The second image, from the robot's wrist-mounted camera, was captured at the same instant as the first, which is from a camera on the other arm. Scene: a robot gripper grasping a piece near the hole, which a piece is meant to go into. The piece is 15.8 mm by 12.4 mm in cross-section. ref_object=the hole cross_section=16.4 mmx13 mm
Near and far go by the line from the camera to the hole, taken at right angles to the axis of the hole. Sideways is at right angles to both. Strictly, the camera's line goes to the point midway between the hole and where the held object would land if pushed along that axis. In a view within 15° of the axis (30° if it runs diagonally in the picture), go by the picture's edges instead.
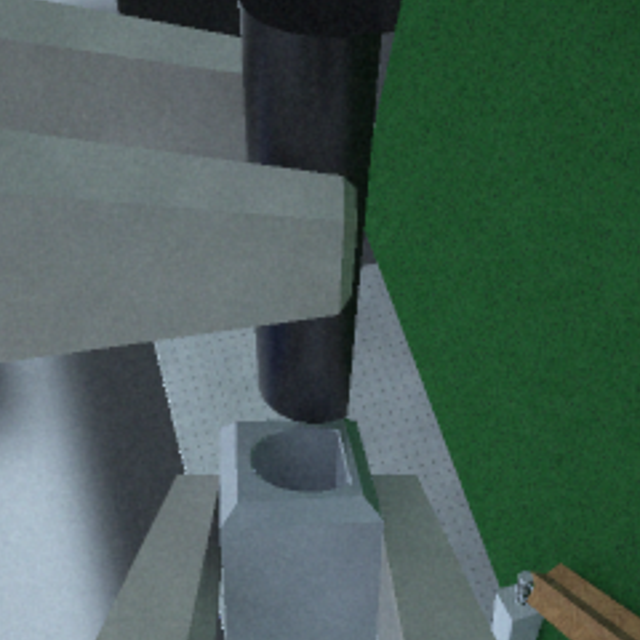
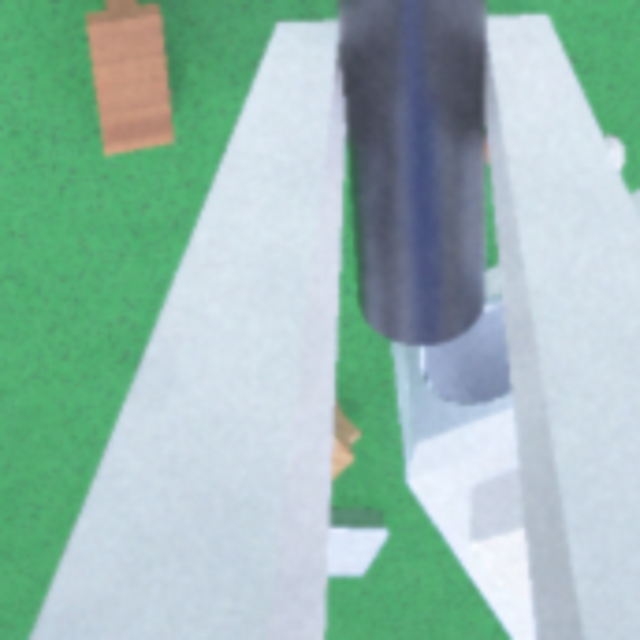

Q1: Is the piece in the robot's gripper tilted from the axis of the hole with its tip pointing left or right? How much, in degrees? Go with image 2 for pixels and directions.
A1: Left, 20 degrees
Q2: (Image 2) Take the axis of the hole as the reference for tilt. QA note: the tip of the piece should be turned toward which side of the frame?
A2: Right
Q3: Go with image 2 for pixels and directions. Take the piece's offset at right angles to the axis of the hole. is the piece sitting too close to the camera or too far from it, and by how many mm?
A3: too far from the camera, 2.1 mm
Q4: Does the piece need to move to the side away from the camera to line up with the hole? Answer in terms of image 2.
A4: No
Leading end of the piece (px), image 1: x=314, y=378
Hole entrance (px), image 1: x=309, y=456
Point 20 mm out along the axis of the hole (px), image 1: x=309, y=327
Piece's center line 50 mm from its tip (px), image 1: x=326, y=19
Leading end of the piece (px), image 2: x=421, y=293
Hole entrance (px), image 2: x=482, y=342
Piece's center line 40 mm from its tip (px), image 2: x=412, y=20
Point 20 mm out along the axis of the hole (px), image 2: x=420, y=234
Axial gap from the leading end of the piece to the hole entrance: 10.3 mm
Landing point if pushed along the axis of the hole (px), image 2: x=453, y=346
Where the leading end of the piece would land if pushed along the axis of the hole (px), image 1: x=313, y=441
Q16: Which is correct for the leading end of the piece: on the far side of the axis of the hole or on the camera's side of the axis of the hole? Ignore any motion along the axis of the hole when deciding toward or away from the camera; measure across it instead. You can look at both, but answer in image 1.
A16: Far side
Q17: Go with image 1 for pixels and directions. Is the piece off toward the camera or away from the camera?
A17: away from the camera
